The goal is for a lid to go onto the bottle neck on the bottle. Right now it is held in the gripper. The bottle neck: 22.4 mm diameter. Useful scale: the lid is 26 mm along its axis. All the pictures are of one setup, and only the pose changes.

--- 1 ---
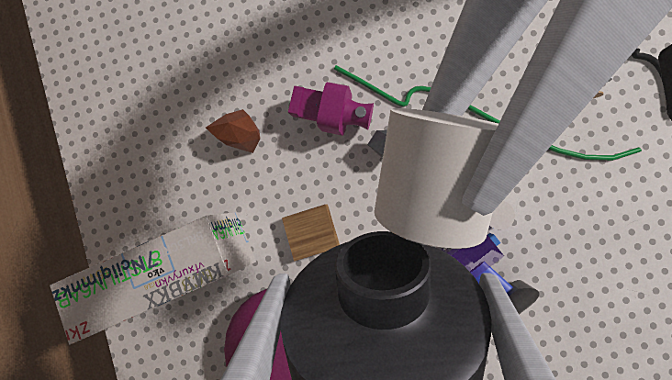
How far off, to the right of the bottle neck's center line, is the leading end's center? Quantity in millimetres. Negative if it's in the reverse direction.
11.0
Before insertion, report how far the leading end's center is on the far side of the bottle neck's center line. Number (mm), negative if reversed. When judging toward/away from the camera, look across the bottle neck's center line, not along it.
10.2
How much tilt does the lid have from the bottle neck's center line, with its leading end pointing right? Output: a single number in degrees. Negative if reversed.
-9
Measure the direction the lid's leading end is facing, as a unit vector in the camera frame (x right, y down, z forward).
[-0.14, 0.95, 0.26]

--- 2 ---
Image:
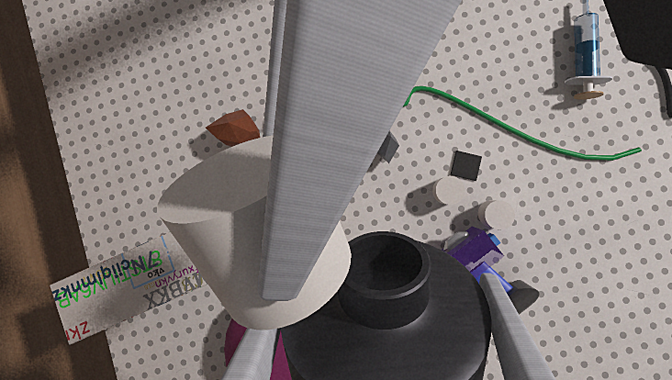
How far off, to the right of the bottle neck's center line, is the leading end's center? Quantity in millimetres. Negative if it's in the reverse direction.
-20.8
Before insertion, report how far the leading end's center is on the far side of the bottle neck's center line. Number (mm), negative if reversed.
-3.0
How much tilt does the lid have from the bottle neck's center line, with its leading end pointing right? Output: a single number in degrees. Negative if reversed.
12
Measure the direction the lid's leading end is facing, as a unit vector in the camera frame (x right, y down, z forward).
[0.26, 0.83, 0.49]

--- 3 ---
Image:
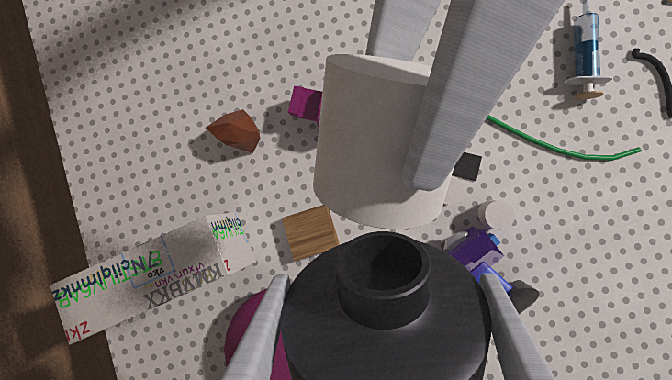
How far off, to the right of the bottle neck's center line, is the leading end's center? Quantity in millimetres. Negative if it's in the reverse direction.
-0.6
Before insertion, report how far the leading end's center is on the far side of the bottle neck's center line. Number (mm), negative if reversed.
1.9
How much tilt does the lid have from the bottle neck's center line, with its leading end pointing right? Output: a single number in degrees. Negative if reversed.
-12
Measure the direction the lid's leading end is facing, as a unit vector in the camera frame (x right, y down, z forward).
[-0.15, 0.90, 0.42]

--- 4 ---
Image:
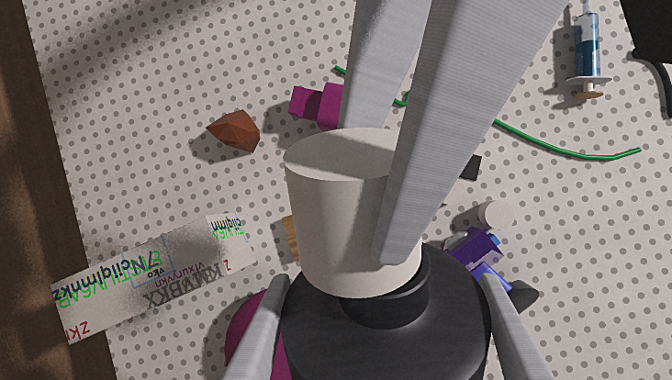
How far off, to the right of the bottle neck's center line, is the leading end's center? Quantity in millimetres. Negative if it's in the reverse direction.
-5.0
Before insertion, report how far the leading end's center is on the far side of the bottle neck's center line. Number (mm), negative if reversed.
0.3
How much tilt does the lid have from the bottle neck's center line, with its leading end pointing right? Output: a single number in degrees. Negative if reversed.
0
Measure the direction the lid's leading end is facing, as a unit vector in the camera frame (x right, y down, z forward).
[0.05, 0.90, 0.42]

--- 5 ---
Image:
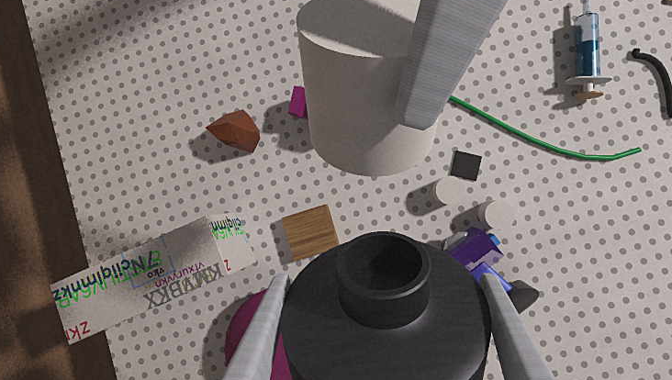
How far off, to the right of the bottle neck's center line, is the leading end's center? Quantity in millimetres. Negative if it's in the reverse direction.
-1.4
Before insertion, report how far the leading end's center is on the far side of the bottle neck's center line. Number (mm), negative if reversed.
11.7
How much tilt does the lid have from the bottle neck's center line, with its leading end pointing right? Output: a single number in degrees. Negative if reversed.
-4
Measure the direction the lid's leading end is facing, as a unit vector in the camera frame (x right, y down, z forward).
[-0.02, 0.68, 0.73]

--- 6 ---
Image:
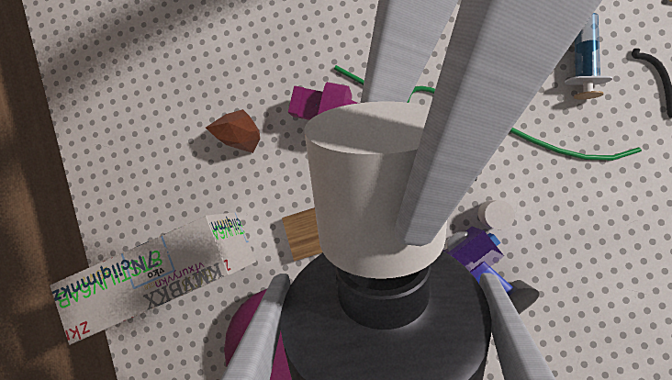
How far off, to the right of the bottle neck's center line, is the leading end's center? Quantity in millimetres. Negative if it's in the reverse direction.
0.0
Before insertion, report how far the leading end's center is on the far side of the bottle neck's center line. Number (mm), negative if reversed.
0.0
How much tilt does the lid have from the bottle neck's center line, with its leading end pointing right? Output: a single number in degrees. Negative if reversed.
0
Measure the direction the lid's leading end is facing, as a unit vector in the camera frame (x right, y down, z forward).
[0.05, 0.88, 0.46]

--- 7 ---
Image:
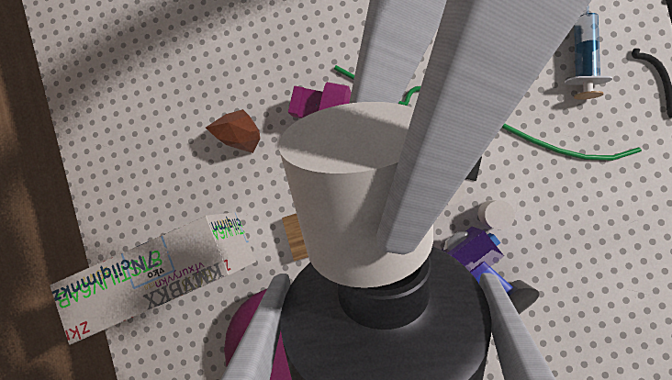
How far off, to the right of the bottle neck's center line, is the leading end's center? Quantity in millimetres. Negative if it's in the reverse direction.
-2.8
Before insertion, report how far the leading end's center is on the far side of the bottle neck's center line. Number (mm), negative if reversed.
-0.9
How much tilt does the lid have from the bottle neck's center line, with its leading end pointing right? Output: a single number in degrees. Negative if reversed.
3
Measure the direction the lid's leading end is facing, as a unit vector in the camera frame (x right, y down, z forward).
[0.11, 0.84, 0.53]

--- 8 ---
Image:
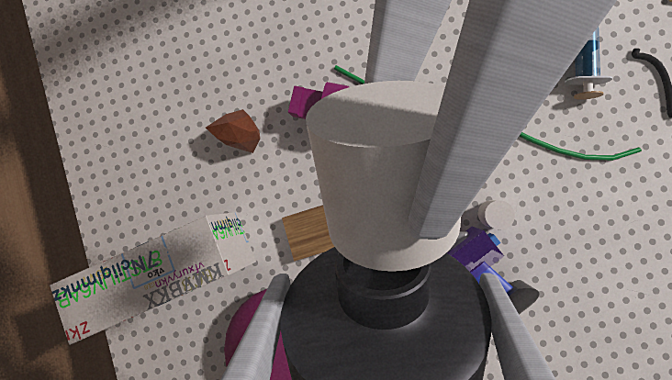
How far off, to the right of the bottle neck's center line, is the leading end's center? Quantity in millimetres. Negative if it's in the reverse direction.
2.6
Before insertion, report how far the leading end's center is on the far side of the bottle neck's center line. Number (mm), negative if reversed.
-1.1
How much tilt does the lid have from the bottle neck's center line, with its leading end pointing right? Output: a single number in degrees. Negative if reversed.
3
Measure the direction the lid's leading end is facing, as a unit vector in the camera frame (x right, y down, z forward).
[0.10, 0.84, 0.54]
